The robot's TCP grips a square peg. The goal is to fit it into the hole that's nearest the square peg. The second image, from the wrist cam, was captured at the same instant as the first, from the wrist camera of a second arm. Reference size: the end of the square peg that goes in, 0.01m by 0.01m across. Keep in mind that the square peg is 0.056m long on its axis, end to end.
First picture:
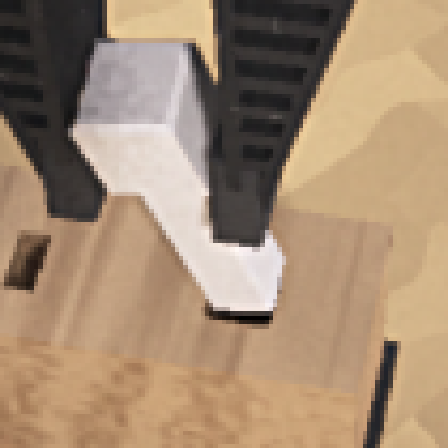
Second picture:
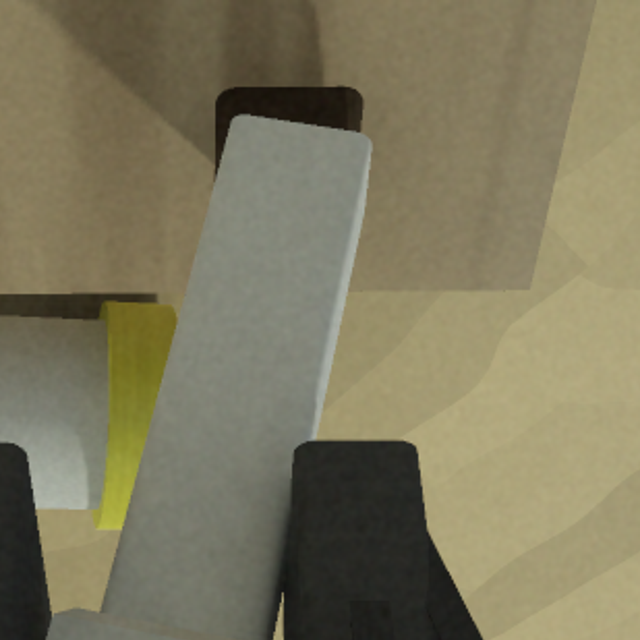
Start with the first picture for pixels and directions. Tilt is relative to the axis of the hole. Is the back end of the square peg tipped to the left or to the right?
left

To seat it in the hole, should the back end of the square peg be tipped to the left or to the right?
right

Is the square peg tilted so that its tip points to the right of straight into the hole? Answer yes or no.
yes

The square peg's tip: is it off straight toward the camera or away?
Away, by 10.1°.

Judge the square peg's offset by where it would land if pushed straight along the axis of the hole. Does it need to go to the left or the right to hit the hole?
left

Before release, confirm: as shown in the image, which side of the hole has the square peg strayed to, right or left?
Right

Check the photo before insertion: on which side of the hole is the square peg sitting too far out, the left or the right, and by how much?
The right, 1 mm
